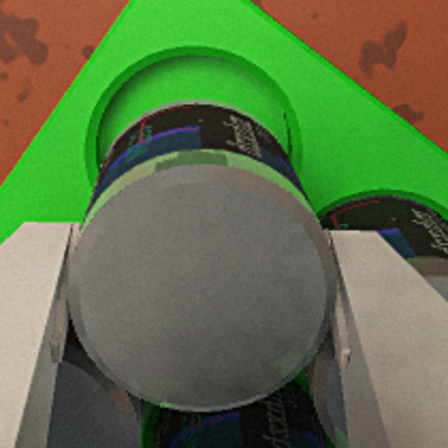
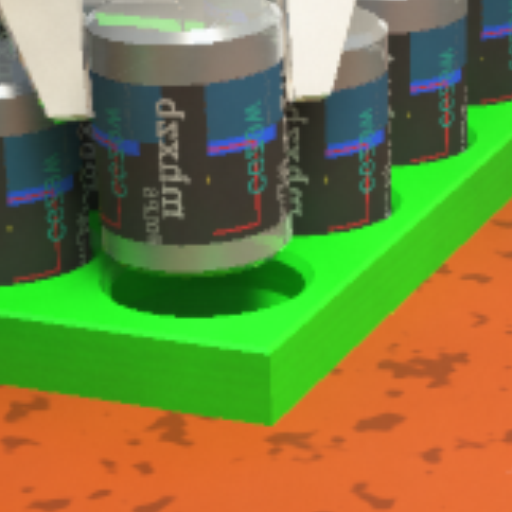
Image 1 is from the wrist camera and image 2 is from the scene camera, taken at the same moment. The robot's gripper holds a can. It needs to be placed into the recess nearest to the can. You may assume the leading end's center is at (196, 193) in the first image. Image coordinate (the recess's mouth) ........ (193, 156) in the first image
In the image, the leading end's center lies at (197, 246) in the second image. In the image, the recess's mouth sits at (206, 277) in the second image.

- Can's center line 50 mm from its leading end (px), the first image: (203, 299)

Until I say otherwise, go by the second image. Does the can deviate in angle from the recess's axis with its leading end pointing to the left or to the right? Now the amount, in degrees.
Right, 1 degree
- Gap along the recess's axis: 4 mm

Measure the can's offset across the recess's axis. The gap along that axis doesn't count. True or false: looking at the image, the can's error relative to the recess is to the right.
False

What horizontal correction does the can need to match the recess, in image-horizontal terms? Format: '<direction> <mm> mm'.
right 2 mm
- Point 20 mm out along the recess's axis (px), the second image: (202, 184)

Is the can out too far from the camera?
Yes

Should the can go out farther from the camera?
No
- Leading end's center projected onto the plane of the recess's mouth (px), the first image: (196, 186)
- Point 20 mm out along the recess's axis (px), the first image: (194, 185)
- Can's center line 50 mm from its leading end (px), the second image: (182, 9)
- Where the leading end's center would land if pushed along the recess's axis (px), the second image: (198, 266)
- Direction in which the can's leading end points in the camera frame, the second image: [0.04, 0.91, 0.40]
